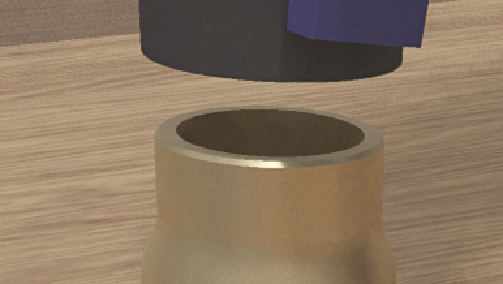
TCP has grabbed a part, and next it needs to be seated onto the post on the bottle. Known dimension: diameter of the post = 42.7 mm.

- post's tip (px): (271, 131)
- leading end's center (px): (274, 55)
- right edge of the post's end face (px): (379, 135)
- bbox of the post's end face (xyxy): [158, 105, 379, 161]
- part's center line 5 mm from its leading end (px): (274, 27)
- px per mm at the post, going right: 5.4
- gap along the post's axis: 14.5 mm
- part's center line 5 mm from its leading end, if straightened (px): (274, 27)
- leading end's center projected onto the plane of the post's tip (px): (274, 131)

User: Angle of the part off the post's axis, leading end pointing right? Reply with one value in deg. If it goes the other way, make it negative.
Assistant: 0
